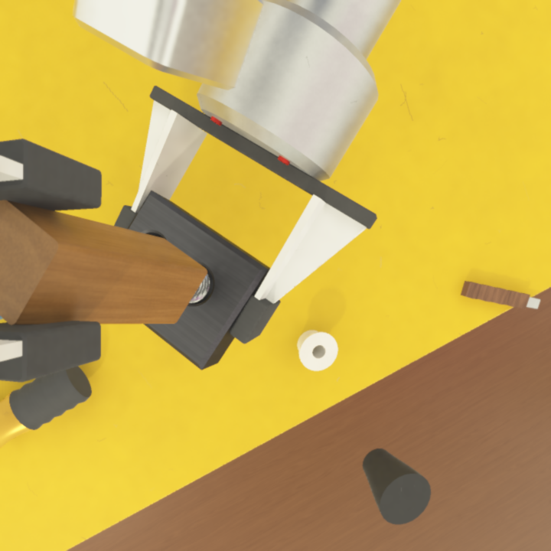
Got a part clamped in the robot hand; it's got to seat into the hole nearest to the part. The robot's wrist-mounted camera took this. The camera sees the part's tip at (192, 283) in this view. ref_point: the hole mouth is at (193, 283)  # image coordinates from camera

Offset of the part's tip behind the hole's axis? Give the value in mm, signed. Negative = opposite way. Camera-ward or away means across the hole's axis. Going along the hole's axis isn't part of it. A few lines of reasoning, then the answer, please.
Leading end at (192, 283), hole at (193, 283)
Gap along the axis ≈ 6.5 mm
Pushed straight in, it lands at (199, 284)
Its miss has a component of 6.4 px toward the viewer
Scale that way ≈ 2.17 px/mm
Offset = 6.4 / 2.17 = 2.9 mm
So: -2.9
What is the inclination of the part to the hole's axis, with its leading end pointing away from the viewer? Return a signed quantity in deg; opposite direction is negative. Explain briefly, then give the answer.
If it were straight, the part would be seen about 25° from end-on
It's seen about 28° from end-on
Its rear end leans 28 - 25 = 3° away from the viewer, so its leading end points toward the viewer
So: -3
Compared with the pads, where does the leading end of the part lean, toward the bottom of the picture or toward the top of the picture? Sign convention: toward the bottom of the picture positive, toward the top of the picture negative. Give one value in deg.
+4
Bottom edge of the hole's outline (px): (190, 304)
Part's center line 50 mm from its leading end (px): (108, 272)
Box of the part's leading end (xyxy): [177, 265, 209, 301]
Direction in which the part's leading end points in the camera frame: [0.28, 0.07, 0.96]
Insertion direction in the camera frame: [0.24, 0.06, 0.97]
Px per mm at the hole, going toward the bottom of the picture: 2.3
